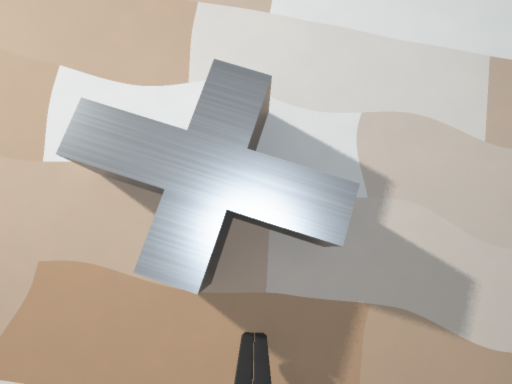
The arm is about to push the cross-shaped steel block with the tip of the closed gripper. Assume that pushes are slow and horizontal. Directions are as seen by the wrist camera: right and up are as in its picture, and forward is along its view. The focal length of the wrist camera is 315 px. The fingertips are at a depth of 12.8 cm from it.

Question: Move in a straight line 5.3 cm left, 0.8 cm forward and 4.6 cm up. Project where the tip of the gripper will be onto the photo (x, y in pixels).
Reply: (131, 222)

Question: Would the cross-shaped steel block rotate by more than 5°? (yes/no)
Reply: yes
